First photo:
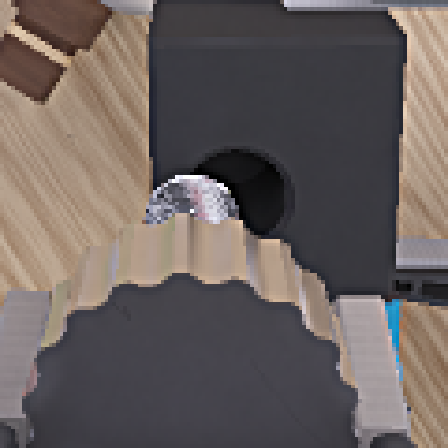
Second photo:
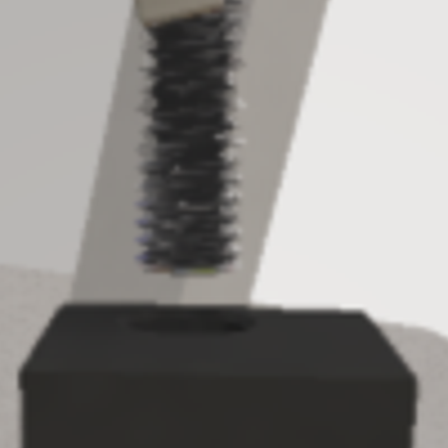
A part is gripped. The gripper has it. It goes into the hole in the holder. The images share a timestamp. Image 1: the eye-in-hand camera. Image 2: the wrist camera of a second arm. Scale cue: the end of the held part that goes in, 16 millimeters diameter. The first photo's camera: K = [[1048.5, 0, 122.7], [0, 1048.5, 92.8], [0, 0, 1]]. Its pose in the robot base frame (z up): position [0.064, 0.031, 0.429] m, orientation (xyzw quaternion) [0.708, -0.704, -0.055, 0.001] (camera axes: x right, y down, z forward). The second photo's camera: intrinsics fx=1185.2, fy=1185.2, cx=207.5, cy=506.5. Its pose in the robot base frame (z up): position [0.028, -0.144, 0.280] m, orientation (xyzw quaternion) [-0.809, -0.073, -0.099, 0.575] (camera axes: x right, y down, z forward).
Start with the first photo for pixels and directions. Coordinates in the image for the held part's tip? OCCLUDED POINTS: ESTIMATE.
(191, 216)
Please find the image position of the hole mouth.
(236, 200)
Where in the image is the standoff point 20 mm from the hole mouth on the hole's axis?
(240, 251)
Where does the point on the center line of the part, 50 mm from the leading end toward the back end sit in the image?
(190, 384)
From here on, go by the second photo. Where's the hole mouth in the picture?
(187, 320)
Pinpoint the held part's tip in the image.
(187, 267)
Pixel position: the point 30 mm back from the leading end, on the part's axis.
(191, 50)
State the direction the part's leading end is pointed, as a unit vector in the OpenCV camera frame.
[-0.03, 0.94, 0.34]
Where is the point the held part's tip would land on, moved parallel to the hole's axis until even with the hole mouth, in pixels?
(186, 310)
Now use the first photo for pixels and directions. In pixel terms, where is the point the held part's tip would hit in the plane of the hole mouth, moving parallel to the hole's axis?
(191, 201)
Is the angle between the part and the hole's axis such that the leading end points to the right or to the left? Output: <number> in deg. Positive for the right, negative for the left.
0
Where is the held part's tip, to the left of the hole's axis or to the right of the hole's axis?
Left
